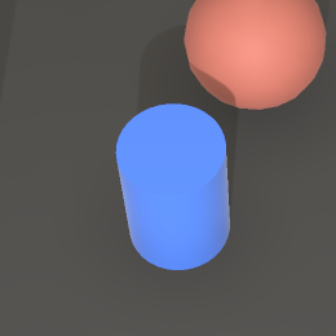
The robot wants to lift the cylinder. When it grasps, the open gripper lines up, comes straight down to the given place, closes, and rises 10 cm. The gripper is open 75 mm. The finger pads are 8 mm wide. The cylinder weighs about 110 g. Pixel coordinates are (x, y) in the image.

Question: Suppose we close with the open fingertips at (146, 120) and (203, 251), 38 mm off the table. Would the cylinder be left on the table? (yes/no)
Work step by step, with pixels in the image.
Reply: Way in: clear.
The fingers overlap it by 28 mm from their tips.
Width at the pads: 47 mm
Once gripped, the pads press on it head-on.
Weight: about 110 g
Center of mass: (175, 188), 1 mm horizontally from the middle of where it's gripped
The pads can hold that.
Answer: no
